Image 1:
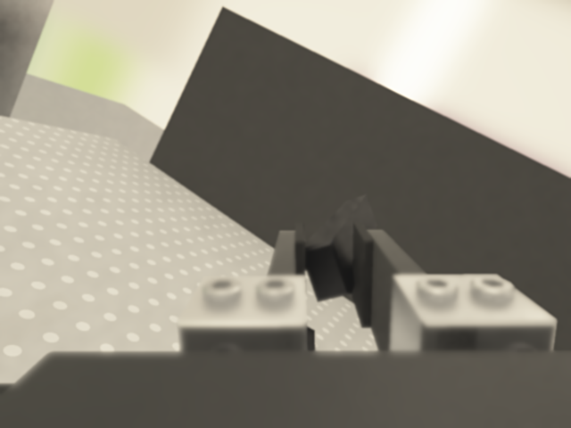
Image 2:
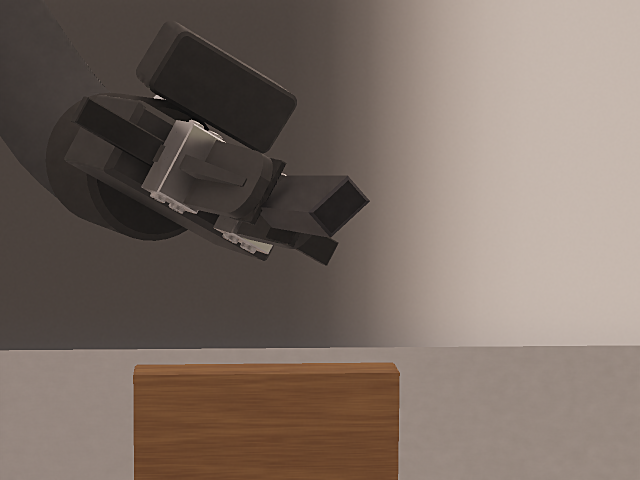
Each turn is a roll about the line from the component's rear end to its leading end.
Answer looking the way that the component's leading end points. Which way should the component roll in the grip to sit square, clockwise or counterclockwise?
Clockwise

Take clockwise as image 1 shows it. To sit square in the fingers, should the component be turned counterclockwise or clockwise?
Clockwise

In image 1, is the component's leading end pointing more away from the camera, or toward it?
Away
